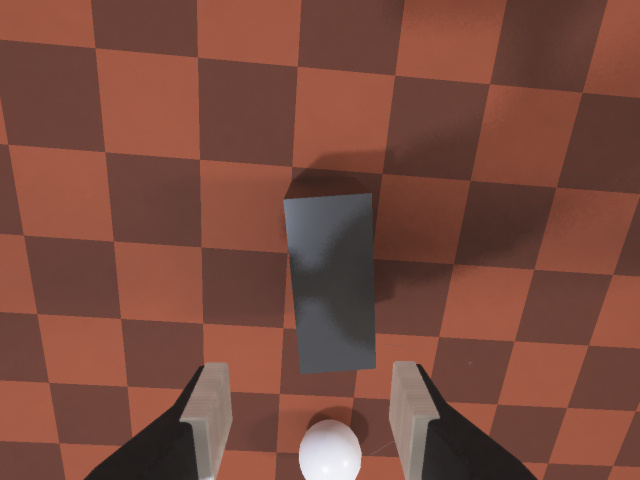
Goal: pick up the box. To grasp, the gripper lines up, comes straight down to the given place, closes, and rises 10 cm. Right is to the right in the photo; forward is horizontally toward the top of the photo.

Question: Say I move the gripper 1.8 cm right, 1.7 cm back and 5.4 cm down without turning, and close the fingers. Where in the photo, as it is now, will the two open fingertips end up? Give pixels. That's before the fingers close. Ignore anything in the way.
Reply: (295, 341) and (401, 341)

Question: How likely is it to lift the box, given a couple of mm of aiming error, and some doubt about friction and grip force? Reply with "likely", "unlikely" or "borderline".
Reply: borderline

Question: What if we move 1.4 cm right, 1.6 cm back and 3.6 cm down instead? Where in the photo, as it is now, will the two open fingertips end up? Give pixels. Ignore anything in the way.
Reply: (284, 364) and (402, 363)
